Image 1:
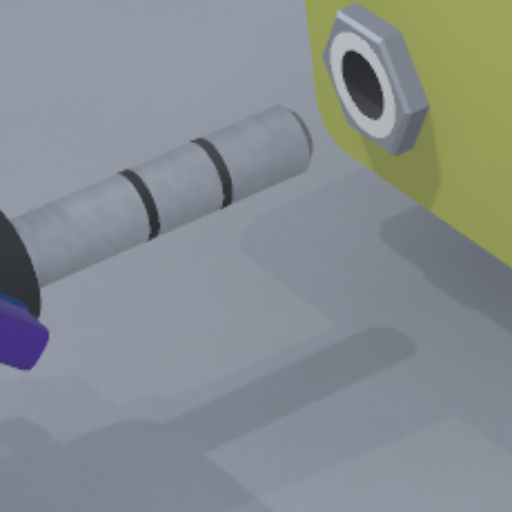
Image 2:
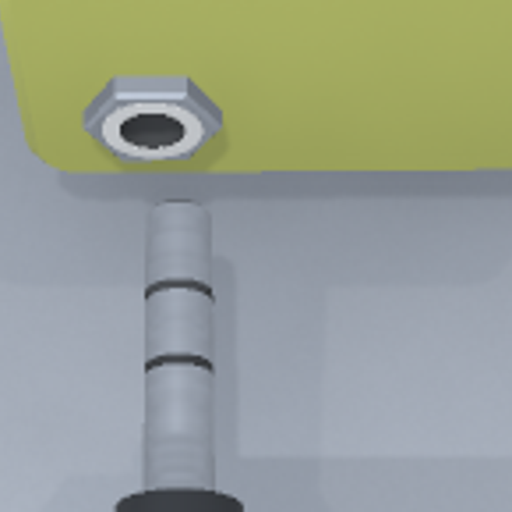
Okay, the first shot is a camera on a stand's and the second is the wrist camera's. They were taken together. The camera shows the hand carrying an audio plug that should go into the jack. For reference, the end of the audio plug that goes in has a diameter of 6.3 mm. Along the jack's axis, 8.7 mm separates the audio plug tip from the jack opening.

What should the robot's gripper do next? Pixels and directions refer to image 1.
Shift the audio plug 1.8 mm toward the top of the picture and 1.9 mm to the far side. Then guide it straight in.
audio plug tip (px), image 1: (298, 134)
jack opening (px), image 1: (363, 85)
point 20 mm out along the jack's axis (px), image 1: (173, 167)
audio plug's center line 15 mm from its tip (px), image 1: (154, 197)
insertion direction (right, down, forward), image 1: [0.80, -0.41, 0.44]
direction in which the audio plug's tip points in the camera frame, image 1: [0.80, -0.41, 0.44]
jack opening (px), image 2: (152, 131)
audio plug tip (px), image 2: (178, 209)
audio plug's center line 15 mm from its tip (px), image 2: (178, 352)
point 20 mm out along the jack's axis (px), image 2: (151, 314)
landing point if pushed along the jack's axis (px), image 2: (178, 132)
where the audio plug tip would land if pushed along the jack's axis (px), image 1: (380, 99)
